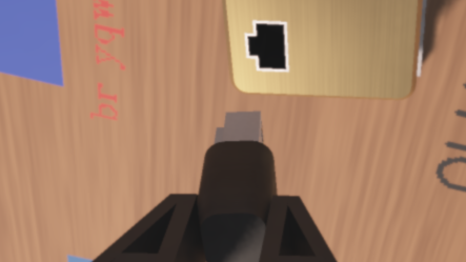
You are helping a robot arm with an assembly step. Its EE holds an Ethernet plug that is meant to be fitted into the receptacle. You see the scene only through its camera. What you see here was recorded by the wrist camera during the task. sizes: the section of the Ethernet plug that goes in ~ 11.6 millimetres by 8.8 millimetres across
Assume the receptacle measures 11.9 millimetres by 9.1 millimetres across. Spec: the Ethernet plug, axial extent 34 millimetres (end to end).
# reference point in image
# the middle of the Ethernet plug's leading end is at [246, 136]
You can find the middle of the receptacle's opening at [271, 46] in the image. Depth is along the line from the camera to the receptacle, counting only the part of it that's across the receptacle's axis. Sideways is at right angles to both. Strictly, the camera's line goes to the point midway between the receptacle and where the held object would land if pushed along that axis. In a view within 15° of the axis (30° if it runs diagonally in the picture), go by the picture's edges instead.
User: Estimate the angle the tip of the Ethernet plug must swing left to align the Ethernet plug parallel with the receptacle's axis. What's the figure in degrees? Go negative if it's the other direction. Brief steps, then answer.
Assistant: Tip at [246, 136]
30 mm back along its center line: [237, 232]
If it were straight, that would be at [218, 231]
The difference has a component of 18.7 px right
At about 6.19 px/mm, that's 18.7 / 6.19 = 3.0 mm
Its tail end leans asin(3.0 / 30) = 6° that way, so its tip points left
Final answer: -6
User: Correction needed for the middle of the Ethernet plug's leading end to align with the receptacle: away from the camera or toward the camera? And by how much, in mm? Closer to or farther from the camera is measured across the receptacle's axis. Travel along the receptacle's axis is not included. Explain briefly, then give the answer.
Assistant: Tip at [246, 136], receptacle at [271, 46]
Gap along the axis ≈ 43.1 mm
Pushed straight in, it lands at [273, 44]
Its miss has a component of 2.7 px toward the camera
Scale that way ≈ 3.74 px/mm
Offset = 2.7 / 3.74 = 0.7 mm
Final answer: 0.7 mm away
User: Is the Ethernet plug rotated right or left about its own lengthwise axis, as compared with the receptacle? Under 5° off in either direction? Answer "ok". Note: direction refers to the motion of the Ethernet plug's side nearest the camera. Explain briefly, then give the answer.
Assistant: Across its tip, its midline runs from [223, 137] to [268, 135]
Matched to the receptacle, that would run from [223, 137] to [268, 136]
So it's rolled about 1° left
Final answer: ok
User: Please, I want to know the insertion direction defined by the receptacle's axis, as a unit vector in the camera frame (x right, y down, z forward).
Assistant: [-0.01, -0.63, 0.78]
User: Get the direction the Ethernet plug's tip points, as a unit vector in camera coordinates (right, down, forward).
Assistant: [-0.11, -0.63, 0.77]
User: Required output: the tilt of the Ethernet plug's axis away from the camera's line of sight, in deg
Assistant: 32
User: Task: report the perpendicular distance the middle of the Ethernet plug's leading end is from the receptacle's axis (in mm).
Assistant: 0.8
